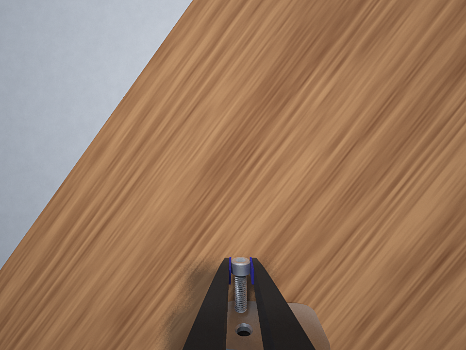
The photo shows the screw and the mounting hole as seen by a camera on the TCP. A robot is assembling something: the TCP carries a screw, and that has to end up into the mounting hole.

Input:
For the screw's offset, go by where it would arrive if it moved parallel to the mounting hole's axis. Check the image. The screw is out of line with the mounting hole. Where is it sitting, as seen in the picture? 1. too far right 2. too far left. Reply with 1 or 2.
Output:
2
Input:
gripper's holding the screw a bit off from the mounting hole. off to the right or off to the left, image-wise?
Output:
to the left
